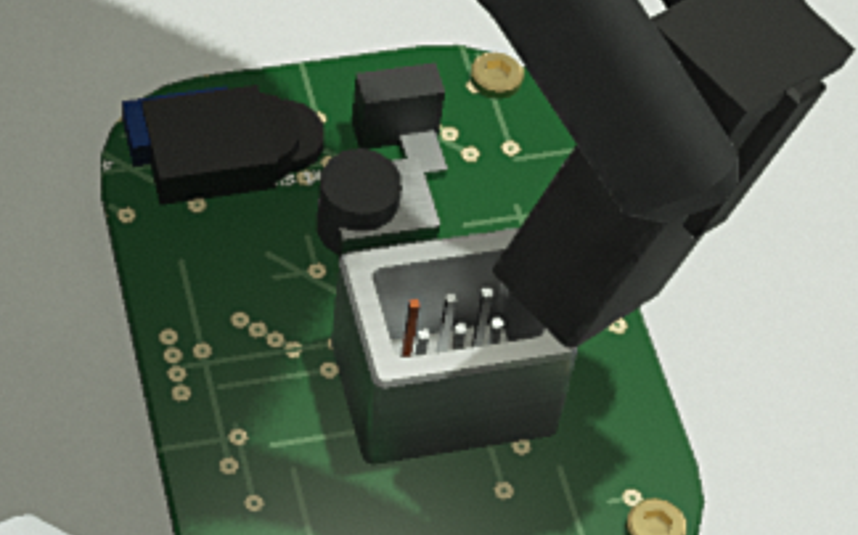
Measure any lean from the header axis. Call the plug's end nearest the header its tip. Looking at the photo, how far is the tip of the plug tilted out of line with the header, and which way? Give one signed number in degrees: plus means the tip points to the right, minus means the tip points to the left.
-16°
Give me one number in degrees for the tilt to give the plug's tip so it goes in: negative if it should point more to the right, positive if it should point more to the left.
-16°
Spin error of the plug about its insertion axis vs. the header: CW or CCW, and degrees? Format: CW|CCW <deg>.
CCW 31
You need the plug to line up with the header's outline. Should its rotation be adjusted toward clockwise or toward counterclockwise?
It should be adjusted toward clockwise.
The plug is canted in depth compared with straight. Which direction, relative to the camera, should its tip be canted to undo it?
Away from the camera
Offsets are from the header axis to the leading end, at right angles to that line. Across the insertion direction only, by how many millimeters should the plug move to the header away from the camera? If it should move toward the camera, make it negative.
+3.9 mm
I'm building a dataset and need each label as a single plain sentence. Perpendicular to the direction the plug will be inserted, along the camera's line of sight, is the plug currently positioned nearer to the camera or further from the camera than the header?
It is positioned nearer to the camera.
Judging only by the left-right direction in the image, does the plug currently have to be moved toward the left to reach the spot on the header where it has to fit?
Yes
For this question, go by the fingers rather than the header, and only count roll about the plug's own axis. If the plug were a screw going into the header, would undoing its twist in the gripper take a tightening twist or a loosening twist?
It would take a loosening twist of 20 degrees.
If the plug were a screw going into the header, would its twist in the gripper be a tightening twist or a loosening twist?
It would be a tightening twist of 20 degrees.
